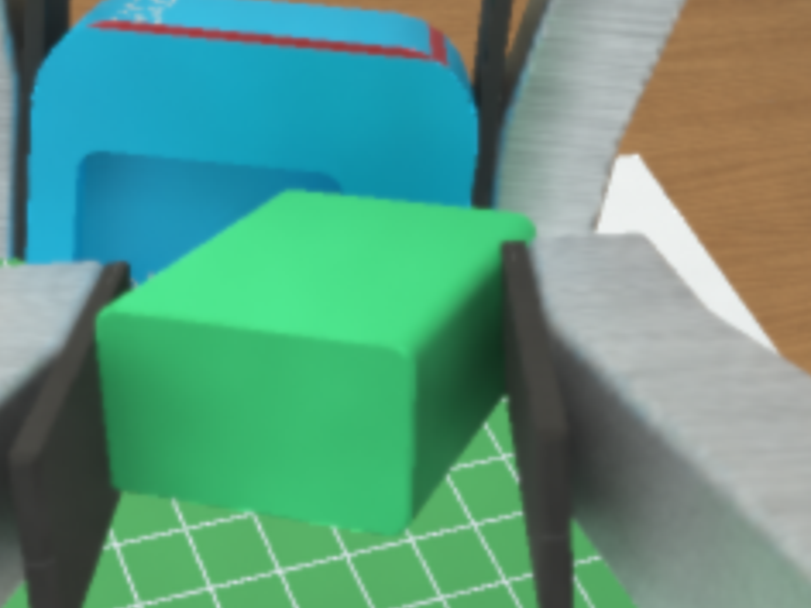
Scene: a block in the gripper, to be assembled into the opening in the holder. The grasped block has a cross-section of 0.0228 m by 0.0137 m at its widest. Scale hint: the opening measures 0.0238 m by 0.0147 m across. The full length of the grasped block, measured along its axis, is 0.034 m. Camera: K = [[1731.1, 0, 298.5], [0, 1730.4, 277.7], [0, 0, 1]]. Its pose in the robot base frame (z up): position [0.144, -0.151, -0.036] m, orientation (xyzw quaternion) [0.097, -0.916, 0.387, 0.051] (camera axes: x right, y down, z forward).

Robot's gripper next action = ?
Swing the block's tail end 17.8° right, pivoting on its leading end. Turn it 5.0° clockwise, as seen from its tail end. Move the block 17 mm left and 3 mm away from the camera. Then guide it straight in.
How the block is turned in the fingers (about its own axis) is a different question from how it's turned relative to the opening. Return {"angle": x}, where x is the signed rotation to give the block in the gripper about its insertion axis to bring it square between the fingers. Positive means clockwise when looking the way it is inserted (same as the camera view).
{"angle": -4.6}
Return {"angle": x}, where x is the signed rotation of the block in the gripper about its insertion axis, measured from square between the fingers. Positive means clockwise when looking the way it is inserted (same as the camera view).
{"angle": 4.6}
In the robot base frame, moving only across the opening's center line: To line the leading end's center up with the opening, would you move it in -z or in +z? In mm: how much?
-z, 3 mm
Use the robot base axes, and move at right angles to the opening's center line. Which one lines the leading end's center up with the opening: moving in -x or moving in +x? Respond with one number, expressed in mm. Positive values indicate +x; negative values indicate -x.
17
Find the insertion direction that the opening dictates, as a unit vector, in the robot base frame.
[0.00, -0.91, -0.42]
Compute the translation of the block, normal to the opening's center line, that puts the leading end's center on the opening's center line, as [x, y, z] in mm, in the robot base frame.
[17.2, 1.6, -3.4]
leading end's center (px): (401, 279)
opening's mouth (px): (205, 240)
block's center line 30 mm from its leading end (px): (269, 402)
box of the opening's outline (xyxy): [70, 148, 345, 329]
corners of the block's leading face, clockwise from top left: (275, 187), (538, 213), (531, 372), (275, 339)
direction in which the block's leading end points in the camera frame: [0.36, -0.28, 0.89]
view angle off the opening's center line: 18.6°
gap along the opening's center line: 10 mm
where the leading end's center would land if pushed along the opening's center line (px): (401, 243)
